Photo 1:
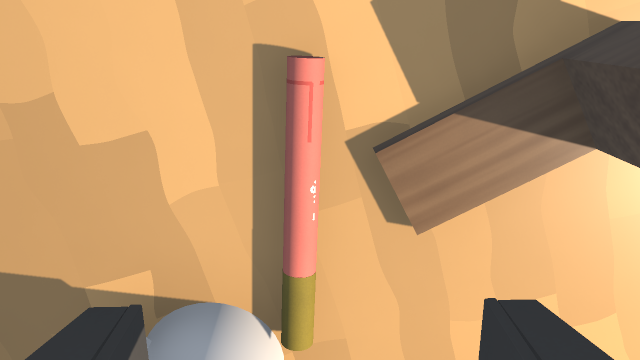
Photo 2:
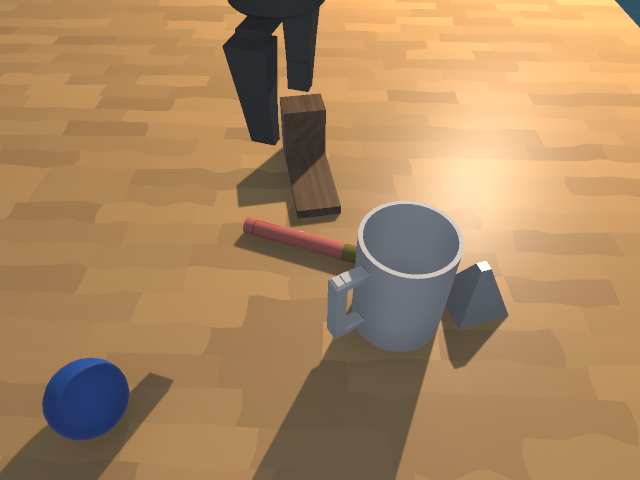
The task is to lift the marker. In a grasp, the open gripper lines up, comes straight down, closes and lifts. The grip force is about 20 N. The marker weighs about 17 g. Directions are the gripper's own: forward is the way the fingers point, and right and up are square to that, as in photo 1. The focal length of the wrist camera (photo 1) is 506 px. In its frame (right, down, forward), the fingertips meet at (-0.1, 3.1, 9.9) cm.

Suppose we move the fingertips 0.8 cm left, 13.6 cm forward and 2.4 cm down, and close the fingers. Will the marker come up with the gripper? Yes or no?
Yes
